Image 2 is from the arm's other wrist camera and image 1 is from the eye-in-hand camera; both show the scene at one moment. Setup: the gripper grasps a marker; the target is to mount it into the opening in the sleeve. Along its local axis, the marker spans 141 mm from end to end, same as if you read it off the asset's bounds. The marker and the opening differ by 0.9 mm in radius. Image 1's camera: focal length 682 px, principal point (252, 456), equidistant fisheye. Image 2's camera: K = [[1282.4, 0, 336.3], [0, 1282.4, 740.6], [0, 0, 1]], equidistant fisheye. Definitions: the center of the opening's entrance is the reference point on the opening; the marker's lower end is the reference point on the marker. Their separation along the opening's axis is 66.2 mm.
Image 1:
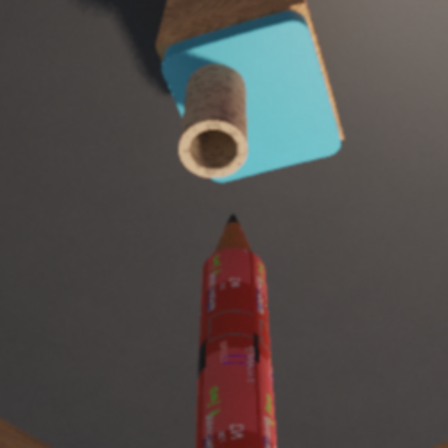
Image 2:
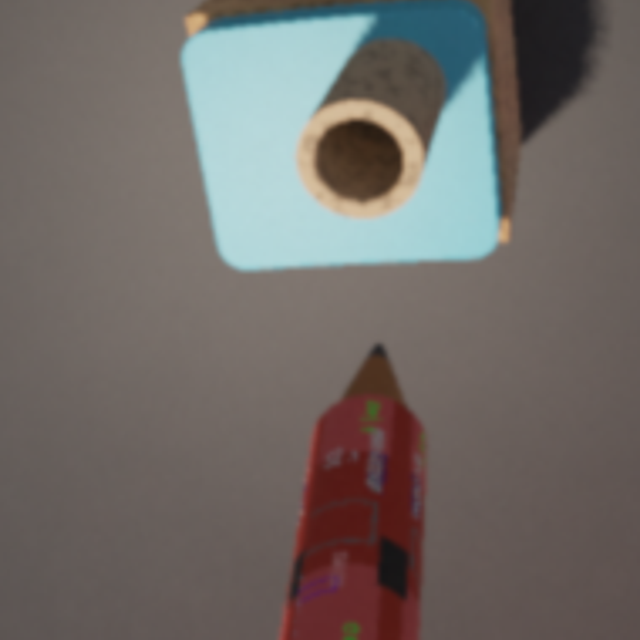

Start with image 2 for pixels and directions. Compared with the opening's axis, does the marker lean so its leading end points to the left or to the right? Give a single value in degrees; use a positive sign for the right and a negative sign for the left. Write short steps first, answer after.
Leading end at (379, 347)
50 mm back along its center line: (362, 515)
If it were straight, that would be at (331, 507)
The difference has a component of 31.6 px to the right
At about 6.91 px/mm, that's 31.6 / 6.91 = 4.6 mm
Its back end leans asin(4.6 / 50) = 5° that way, so its leading end points to the left
=> -5
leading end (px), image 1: (232, 216)
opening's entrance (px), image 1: (213, 150)
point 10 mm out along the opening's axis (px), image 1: (212, 163)
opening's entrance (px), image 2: (359, 161)
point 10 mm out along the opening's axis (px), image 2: (351, 176)
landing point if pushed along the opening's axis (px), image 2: (419, 209)
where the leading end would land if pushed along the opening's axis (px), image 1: (233, 118)
